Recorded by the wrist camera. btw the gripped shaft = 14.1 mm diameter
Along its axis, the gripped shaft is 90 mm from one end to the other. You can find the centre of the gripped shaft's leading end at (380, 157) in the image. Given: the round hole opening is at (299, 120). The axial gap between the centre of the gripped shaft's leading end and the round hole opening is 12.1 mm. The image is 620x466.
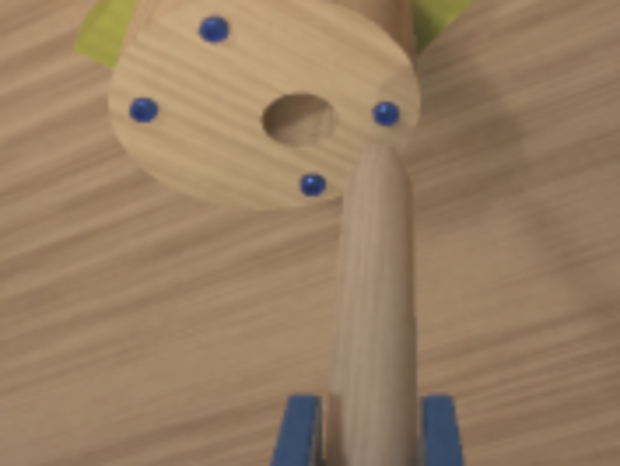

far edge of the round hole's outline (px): (300, 146)
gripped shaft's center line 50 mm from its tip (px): (371, 425)
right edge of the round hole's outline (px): (338, 119)
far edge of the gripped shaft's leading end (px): (379, 171)
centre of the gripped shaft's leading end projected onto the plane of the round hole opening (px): (378, 108)
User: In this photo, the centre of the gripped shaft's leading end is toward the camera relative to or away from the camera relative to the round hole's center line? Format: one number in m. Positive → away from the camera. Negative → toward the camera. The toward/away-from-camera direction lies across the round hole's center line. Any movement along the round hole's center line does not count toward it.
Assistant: -0.003
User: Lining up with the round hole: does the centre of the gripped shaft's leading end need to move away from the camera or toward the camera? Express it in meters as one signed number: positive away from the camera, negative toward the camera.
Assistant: +0.003
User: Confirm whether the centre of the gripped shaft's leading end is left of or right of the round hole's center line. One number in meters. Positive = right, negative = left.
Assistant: +0.018
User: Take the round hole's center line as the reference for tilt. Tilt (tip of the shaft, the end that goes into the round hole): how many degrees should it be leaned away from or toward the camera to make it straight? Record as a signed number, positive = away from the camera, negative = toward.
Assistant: -6°
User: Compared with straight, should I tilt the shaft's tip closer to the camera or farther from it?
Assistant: Closer to the camera.
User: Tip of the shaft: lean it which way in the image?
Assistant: Left
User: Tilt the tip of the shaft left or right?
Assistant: Left
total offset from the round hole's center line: 0.018 m
